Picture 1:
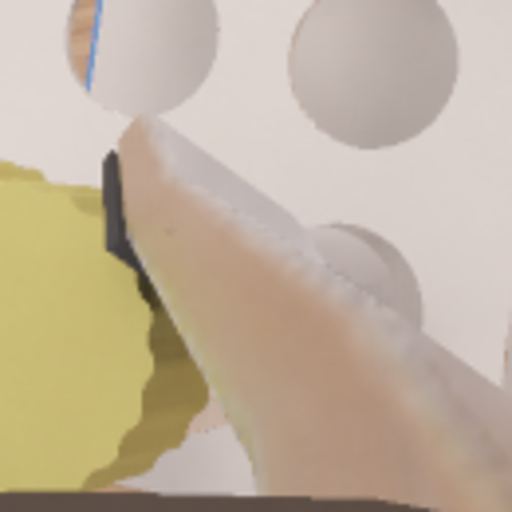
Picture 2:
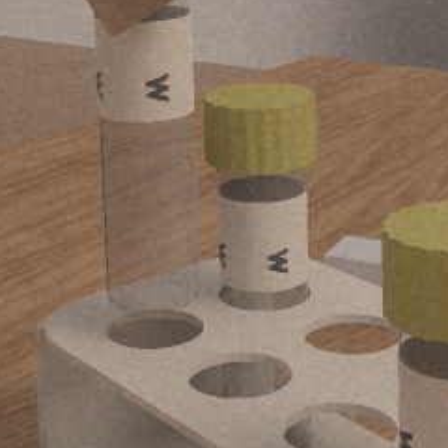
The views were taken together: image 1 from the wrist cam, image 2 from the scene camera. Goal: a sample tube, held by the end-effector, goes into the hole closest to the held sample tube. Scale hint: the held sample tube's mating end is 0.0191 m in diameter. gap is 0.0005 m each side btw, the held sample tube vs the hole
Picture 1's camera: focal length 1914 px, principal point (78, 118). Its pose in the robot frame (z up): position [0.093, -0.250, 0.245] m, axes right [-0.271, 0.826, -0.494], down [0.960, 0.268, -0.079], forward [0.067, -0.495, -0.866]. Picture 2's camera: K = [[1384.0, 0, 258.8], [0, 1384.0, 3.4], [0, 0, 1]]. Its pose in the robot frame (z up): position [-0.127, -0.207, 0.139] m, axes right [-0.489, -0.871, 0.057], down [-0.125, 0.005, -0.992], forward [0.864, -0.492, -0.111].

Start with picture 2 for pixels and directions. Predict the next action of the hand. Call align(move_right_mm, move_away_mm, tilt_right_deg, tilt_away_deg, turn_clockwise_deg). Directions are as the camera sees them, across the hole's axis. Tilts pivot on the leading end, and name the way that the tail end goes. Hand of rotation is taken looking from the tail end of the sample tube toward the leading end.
align(-0.1, -0.1, 0, 0, 0)

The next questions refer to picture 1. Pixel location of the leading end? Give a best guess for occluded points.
(318, 312)

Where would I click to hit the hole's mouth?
(336, 310)

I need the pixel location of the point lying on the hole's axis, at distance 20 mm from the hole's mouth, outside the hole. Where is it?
(283, 315)

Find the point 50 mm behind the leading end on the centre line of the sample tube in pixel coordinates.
(152, 329)

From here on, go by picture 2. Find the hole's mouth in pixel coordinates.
(155, 328)

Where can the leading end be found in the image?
(154, 296)

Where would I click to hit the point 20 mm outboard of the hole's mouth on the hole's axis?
(151, 235)

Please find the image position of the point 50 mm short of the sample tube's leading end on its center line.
(144, 58)

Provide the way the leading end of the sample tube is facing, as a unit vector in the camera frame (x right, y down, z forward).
[0.03, 0.98, 0.17]

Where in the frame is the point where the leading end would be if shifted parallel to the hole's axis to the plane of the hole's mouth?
(155, 328)

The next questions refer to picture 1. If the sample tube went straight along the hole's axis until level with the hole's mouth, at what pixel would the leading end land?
(335, 310)
